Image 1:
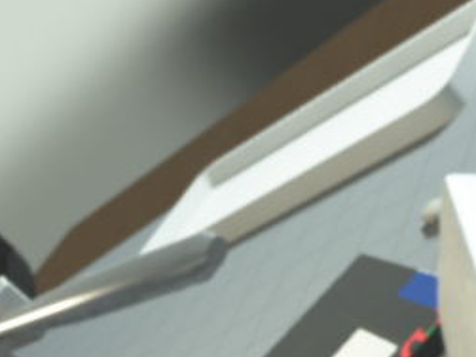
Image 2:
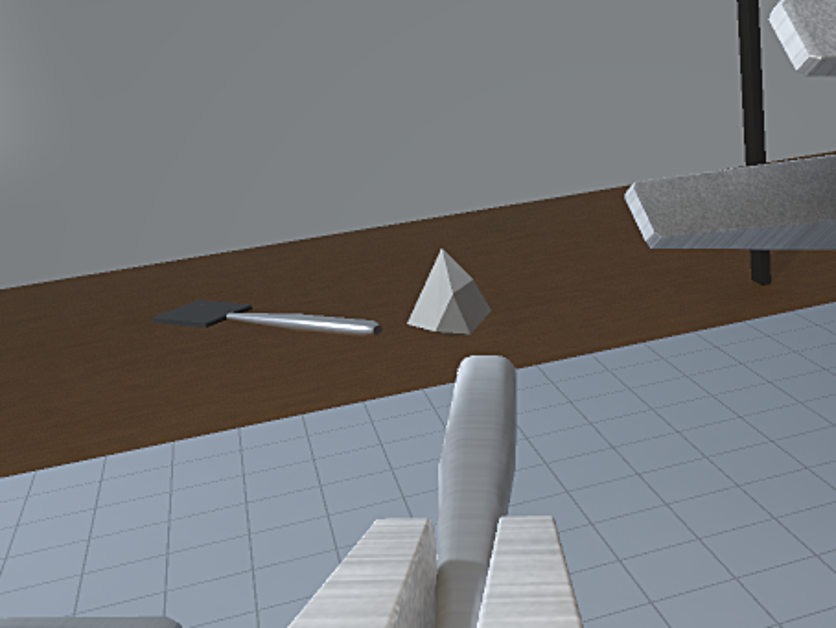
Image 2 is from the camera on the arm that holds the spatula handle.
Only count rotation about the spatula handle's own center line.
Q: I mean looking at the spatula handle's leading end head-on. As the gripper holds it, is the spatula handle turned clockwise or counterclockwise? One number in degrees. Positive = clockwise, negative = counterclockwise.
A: -4.1
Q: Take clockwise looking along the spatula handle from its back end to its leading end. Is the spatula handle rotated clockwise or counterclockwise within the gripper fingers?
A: clockwise
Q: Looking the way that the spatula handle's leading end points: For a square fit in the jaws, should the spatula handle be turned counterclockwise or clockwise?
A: counterclockwise
